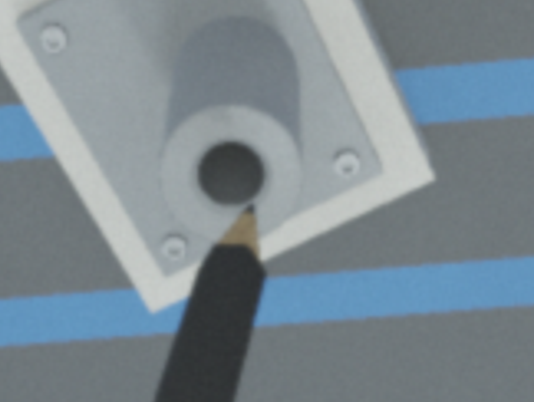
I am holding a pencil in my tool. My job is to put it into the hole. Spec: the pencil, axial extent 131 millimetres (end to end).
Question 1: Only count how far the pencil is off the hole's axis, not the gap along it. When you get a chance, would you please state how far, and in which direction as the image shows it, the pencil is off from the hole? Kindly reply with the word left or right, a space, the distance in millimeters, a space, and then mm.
right 3.5 mm

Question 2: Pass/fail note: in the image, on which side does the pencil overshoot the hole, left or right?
Right

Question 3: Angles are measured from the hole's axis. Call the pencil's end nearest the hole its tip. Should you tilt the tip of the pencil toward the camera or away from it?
away

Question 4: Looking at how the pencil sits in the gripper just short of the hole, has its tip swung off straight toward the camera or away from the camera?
Its tip has swung 4° toward the camera.

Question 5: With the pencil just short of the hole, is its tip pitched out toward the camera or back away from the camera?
Out toward the camera

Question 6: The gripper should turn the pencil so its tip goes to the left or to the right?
So the tip goes to the left.

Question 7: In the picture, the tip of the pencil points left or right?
right

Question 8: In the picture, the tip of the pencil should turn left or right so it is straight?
left

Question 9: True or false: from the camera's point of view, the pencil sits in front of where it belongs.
True

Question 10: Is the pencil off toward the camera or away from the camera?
toward the camera
